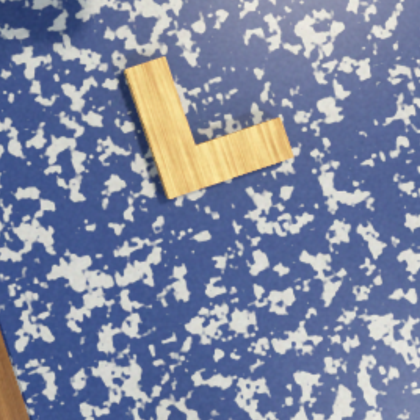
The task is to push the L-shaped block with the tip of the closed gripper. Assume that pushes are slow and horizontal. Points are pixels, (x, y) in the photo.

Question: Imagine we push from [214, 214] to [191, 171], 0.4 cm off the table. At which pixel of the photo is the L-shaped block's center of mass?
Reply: [196, 137]

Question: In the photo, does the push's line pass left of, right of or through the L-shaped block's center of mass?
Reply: Left of it

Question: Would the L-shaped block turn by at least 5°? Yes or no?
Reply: Yes
